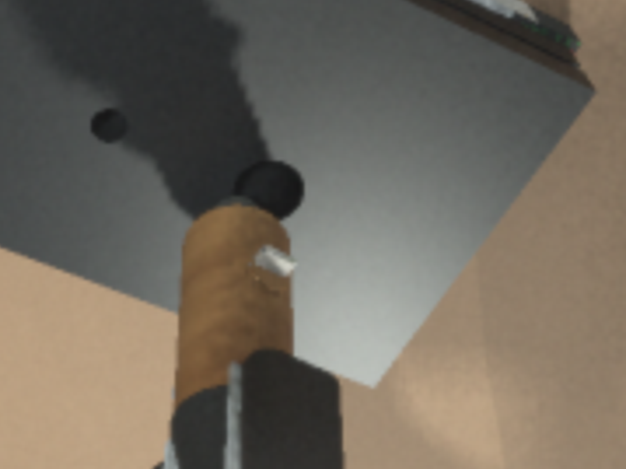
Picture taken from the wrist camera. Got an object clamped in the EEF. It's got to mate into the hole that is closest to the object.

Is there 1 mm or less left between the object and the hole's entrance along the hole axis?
Yes
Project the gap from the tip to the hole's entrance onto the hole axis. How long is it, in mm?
0.5 mm
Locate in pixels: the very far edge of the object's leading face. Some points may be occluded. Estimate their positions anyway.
(239, 232)
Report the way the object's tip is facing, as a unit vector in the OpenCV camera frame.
[0.06, -0.74, 0.67]
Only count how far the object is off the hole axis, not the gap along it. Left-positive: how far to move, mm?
-4.5 mm
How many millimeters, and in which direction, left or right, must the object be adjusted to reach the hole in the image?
4.5 mm, right
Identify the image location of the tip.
(236, 214)
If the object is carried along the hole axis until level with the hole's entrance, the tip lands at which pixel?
(236, 213)
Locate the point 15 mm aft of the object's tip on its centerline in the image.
(236, 289)
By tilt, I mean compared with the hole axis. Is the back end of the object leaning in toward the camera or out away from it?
away
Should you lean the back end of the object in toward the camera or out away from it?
toward
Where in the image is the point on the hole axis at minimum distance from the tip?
(269, 194)
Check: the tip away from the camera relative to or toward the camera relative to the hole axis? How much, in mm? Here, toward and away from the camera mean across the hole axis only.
2.3 mm away
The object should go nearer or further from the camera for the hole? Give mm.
Nearer, 2.3 mm.
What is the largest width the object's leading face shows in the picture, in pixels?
46
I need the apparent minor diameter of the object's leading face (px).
37
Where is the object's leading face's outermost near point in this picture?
(233, 196)
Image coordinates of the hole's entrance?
(268, 192)
